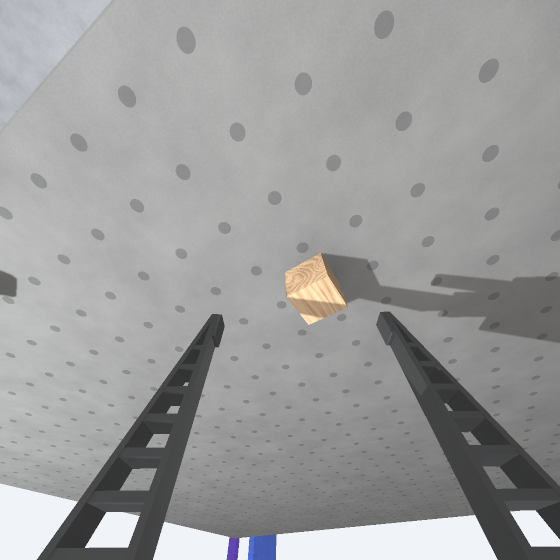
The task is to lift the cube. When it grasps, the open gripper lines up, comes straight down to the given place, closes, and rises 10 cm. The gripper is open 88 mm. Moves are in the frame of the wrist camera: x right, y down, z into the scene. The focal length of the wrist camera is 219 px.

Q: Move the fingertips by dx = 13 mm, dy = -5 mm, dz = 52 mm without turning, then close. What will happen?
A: A finger catches its edge, and pushes it aside.

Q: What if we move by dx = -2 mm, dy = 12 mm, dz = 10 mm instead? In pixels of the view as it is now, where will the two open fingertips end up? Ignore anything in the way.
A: (225, 335) and (367, 334)

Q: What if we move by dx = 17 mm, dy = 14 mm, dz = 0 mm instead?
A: (253, 344) and (407, 342)

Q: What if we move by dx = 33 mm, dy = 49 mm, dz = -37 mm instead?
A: (281, 456) and (500, 455)

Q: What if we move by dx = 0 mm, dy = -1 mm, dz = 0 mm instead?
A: (223, 318) and (377, 316)

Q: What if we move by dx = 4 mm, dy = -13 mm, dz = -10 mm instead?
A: (226, 298) and (393, 296)
